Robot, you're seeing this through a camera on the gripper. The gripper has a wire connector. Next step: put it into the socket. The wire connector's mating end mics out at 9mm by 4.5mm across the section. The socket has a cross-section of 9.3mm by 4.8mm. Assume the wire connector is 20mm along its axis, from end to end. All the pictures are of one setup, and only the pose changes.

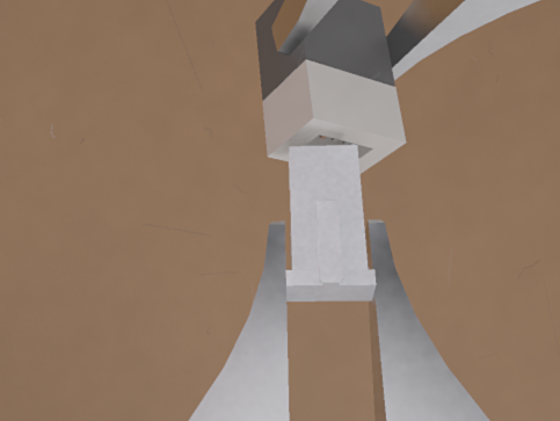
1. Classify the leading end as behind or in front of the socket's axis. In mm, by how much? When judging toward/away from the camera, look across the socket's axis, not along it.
1.8 mm in front
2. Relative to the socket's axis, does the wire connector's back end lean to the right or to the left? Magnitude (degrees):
3.5° left

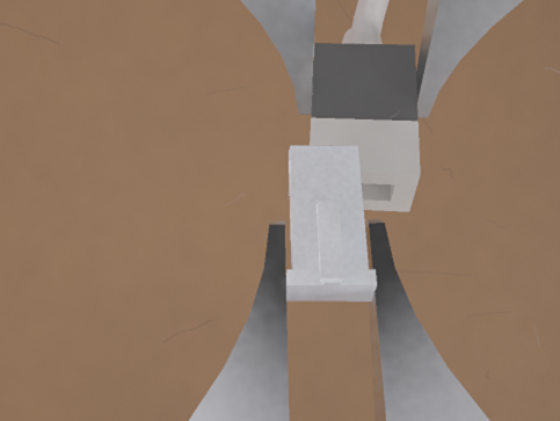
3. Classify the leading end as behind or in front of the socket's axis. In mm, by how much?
11.0 mm in front
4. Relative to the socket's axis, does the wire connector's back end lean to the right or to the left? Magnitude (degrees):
4.4° right
